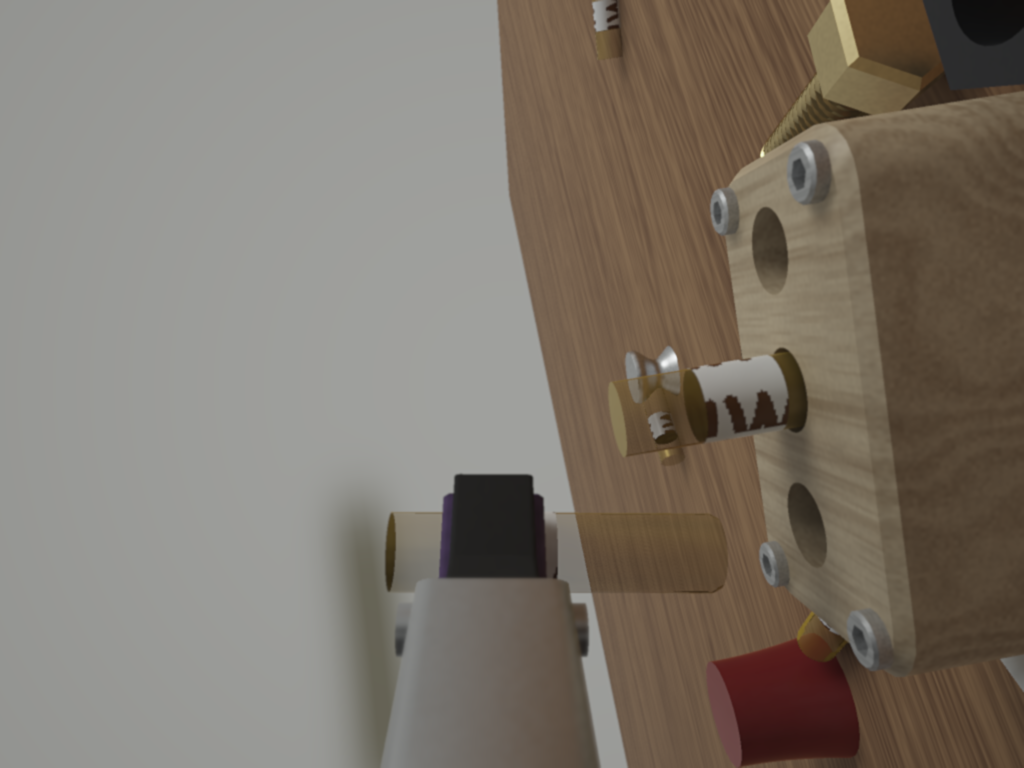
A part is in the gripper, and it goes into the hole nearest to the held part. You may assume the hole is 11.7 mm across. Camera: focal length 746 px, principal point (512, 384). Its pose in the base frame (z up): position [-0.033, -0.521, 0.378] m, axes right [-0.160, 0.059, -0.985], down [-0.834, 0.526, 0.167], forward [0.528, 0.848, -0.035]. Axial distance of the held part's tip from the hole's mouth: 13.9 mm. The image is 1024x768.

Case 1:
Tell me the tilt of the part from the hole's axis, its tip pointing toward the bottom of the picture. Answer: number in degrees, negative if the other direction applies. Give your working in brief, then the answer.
Tip at (717, 552)
30 mm back along its center line: (488, 551)
If it were straight, that would be at (491, 593)
The difference has a component of 41.2 px toward the top of the picture
At about 7.91 px/mm, that's 41.2 / 7.91 = 5.2 mm
Its back end leans asin(5.2 / 30) = 10° that way, so its tip points toward the bottom of the picture
Answer: 10
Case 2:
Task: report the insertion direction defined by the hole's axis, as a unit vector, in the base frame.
[0.00, 0.00, -1.00]
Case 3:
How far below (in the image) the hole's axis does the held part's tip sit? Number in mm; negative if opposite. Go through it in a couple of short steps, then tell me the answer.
Tip at (717, 552), hole at (806, 524)
Gap along the axis ≈ 13.9 mm
Pushed straight in, it lands at (819, 534)
Its miss has a component of 12.1 px toward the bottom of the picture
Scale that way ≈ 7.71 px/mm
Offset = 12.1 / 7.71 = 1.6 mm
Answer: 1.6
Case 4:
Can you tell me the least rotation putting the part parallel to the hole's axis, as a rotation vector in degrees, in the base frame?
[-5, -9, 0]
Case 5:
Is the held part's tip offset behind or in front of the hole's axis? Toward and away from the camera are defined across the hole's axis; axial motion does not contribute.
In front
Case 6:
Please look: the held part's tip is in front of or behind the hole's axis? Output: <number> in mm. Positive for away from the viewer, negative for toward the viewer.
-3.7
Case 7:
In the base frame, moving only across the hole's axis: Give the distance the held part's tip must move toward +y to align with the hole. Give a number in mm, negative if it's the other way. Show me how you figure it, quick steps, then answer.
Move toward the bottom of the picture ≈ -1.6 mm, along [-0.96, 0.30, 0.00]
Move away from the viewer ≈ 3.7 mm, along [0.30, 0.96, 0.00]
y: -1.6 × 0.3 + 3.7 × 0.96 = 3.1 mm
Answer: 3.1
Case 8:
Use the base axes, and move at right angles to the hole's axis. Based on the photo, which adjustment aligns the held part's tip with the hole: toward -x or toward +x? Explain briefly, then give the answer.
Move toward the bottom of the picture ≈ -1.6 mm, along [-0.96, 0.30, 0.00]
Move away from the viewer ≈ 3.7 mm, along [0.30, 0.96, 0.00]
x: -1.6 × -0.96 + 3.7 × 0.3 = 2.6 mm
Answer: +x
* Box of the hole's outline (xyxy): [787, 482, 826, 567]
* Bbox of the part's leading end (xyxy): [707, 517, 728, 589]
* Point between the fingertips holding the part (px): (493, 531)
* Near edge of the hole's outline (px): (822, 521)
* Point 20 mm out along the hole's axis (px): (663, 550)
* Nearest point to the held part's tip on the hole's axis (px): (707, 542)
